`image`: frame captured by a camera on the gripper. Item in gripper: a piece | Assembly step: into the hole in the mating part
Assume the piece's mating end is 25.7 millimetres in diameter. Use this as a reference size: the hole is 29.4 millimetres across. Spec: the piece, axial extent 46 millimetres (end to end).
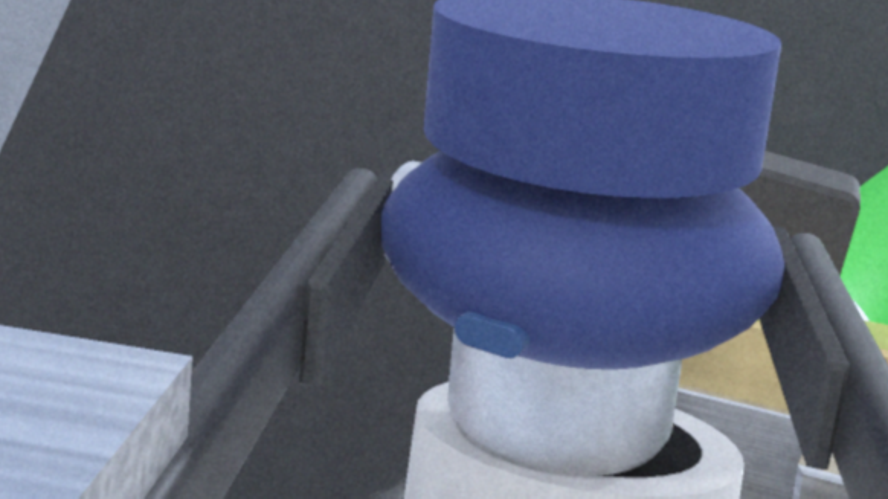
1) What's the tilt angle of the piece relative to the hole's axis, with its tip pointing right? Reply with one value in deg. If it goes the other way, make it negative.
1

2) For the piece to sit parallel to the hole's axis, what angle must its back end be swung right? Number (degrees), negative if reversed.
1

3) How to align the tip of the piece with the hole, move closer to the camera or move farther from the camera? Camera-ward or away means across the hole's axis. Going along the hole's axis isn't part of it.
Farther

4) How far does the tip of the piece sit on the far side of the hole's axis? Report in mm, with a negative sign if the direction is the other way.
-4.7

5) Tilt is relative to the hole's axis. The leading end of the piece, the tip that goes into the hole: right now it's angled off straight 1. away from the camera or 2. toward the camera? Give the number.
1

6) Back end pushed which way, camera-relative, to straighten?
Away from the camera.

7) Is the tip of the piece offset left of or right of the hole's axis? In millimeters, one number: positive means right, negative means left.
-2.5

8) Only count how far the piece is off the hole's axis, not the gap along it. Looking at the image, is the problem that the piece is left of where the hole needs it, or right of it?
It's left of it.

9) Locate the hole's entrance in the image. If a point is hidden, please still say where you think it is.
(578, 428)

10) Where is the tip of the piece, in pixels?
(558, 414)

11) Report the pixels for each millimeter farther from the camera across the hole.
2.7

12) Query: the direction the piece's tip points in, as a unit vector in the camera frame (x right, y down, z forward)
[-0.09, 0.97, 0.23]

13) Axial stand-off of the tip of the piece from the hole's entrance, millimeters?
2.6 mm

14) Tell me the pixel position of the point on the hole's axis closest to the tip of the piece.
(581, 406)

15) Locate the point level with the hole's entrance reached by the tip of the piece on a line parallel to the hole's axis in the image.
(555, 437)

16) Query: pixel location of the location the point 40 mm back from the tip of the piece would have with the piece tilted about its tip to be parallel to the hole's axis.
(608, 69)
